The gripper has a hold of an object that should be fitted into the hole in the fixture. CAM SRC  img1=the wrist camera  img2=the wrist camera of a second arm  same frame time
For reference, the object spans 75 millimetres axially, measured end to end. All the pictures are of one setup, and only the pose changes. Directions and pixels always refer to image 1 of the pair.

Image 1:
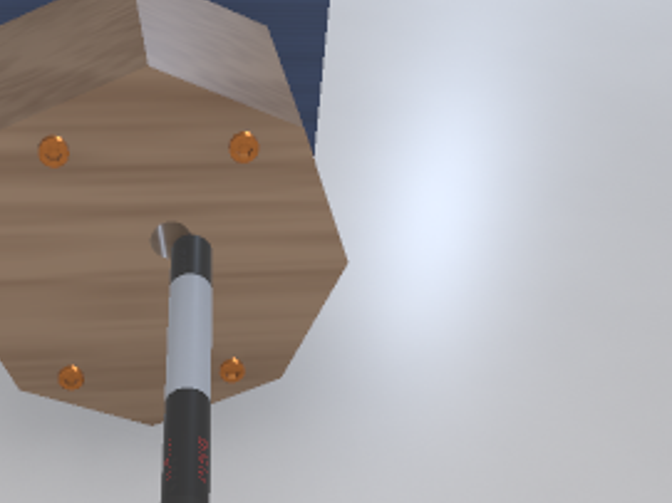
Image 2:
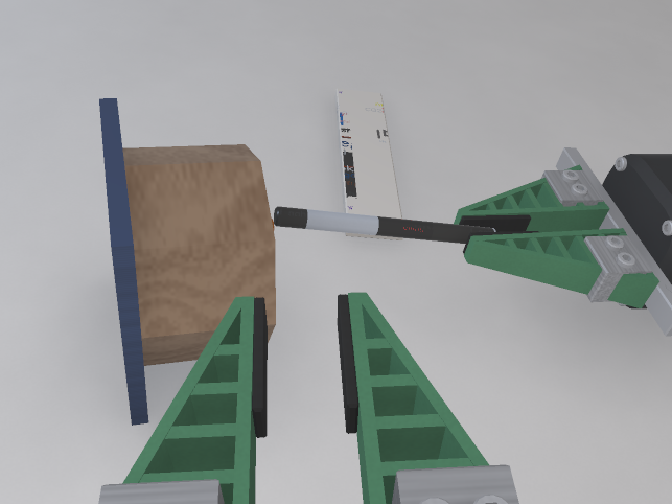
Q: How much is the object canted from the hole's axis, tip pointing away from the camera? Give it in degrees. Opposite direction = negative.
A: -5

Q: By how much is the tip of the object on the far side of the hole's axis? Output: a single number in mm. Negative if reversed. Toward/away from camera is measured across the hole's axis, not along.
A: -2.2

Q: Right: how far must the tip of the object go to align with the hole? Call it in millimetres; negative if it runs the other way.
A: -2.9
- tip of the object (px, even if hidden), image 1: [191, 249]

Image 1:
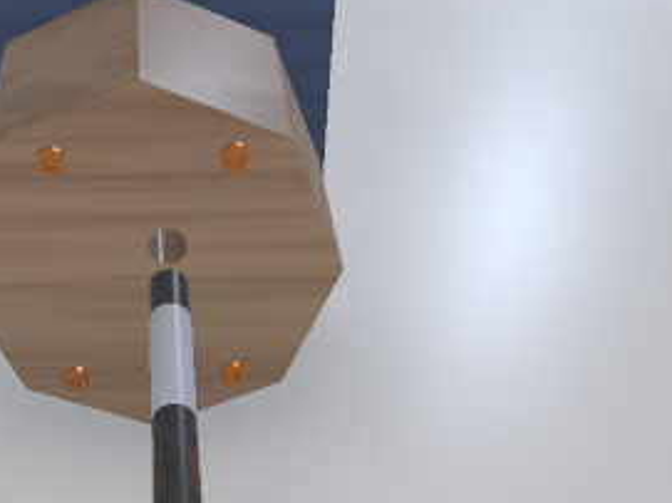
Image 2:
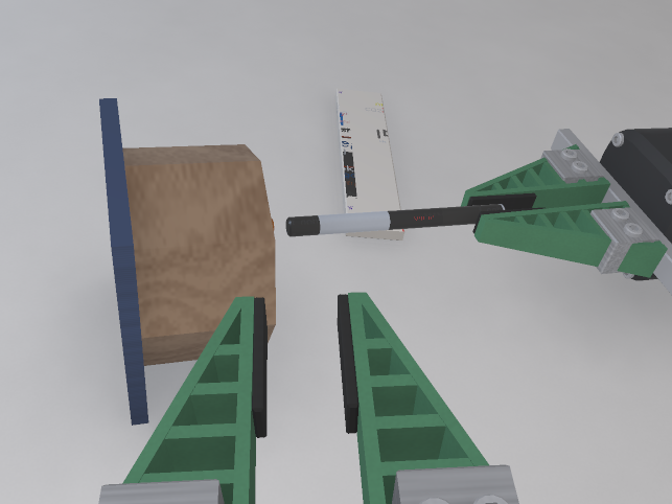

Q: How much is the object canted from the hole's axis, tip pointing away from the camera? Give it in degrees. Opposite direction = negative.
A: 0

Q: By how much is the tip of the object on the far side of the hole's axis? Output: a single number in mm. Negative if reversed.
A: 0.0

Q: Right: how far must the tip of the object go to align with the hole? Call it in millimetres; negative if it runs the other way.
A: 0.0
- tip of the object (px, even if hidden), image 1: [169, 284]

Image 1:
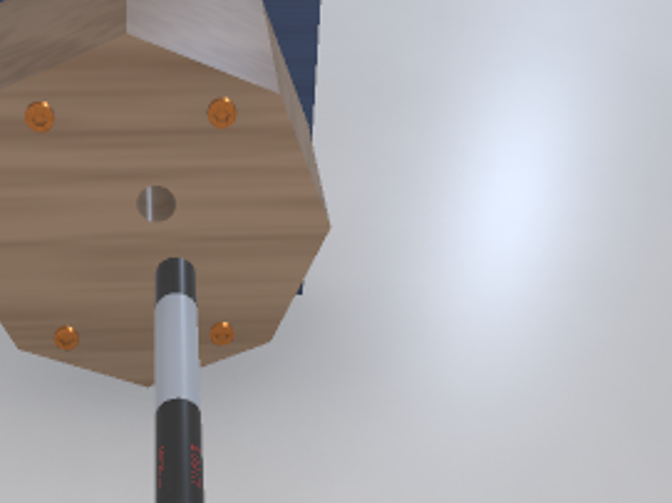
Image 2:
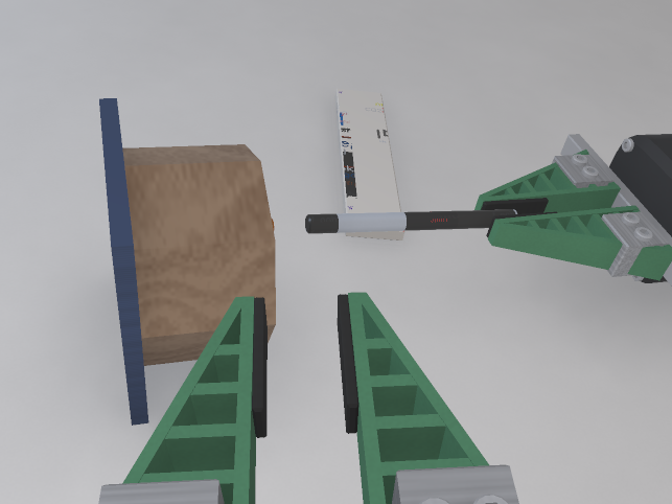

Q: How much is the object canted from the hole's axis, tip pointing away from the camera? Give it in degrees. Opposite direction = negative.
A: -2

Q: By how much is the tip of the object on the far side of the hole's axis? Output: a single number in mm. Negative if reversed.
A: 1.5

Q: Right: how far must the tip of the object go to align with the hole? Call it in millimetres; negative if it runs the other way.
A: -2.6
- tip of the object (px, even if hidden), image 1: [175, 272]
